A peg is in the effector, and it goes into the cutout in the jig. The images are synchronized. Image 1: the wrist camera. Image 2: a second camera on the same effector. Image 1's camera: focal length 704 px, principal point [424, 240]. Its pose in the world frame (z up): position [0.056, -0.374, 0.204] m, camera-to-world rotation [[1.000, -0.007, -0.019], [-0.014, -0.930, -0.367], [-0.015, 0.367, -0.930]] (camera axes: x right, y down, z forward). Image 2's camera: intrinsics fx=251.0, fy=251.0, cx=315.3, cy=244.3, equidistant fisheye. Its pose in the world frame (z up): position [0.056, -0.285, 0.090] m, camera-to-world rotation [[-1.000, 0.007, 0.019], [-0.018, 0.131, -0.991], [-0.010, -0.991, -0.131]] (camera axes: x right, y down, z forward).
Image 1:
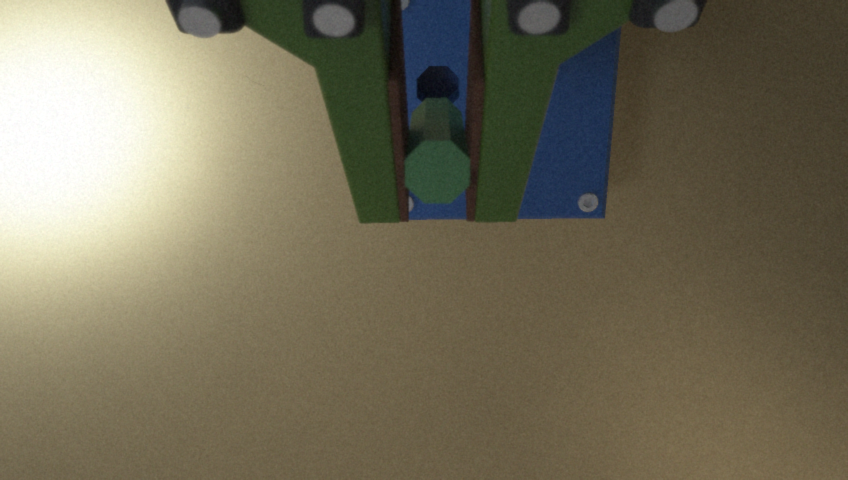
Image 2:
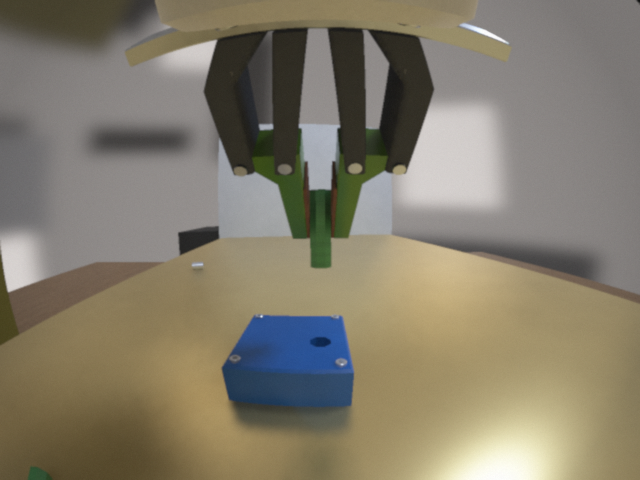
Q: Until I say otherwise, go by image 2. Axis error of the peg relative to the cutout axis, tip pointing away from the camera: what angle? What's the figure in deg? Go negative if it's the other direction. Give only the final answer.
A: 0

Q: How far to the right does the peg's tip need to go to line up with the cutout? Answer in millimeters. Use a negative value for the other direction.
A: 0

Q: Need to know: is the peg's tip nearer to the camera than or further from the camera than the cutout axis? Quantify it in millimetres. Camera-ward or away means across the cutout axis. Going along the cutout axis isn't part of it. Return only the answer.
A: 0 mm

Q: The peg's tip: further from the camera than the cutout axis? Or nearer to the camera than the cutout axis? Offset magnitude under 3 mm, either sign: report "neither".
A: neither
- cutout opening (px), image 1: [438, 88]
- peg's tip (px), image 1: [436, 122]
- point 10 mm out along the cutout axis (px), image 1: [438, 94]
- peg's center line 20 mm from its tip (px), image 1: [436, 146]
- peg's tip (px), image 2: [320, 266]
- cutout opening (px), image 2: [320, 341]
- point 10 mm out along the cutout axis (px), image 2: [320, 325]
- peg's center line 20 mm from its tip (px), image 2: [320, 224]
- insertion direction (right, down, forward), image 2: [0.01, 0.99, 0.13]
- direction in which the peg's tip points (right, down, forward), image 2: [0.01, 0.99, 0.13]
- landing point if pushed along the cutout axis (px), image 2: [321, 341]
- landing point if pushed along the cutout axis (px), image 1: [436, 88]

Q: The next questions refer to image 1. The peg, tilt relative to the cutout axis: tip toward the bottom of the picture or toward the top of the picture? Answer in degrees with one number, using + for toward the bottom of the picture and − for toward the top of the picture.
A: 0

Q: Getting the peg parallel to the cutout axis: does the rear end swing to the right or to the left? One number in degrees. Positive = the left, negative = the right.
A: 0
